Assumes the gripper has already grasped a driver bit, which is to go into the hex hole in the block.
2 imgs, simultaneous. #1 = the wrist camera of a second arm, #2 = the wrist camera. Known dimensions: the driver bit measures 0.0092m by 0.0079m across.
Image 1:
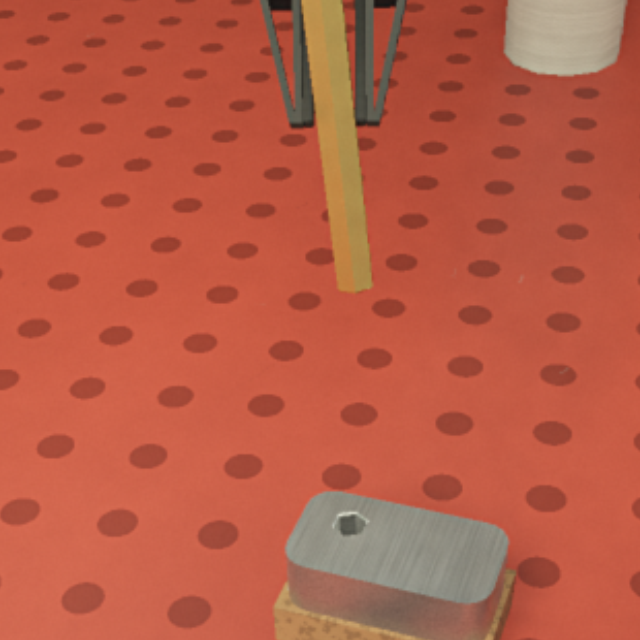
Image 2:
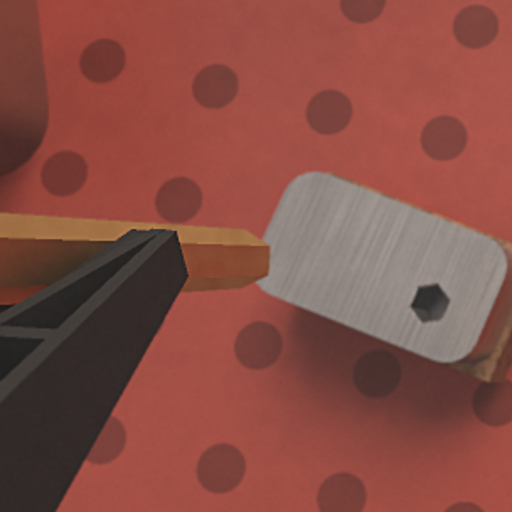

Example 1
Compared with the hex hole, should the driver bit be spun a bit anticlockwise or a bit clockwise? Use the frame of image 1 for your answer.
clockwise

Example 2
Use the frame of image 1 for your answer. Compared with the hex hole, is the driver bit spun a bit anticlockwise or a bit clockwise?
anticlockwise

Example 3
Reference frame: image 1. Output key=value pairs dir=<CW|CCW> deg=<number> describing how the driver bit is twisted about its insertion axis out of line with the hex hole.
dir=CCW deg=18

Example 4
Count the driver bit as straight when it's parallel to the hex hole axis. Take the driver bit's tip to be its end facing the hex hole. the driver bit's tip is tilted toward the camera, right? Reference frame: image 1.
yes

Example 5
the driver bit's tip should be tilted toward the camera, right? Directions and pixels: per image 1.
no

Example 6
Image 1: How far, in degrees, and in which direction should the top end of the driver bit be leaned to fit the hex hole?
6° to the right

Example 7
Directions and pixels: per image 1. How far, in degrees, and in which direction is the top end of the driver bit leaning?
6° to the left

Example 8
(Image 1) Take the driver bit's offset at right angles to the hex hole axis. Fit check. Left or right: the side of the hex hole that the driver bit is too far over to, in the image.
Right
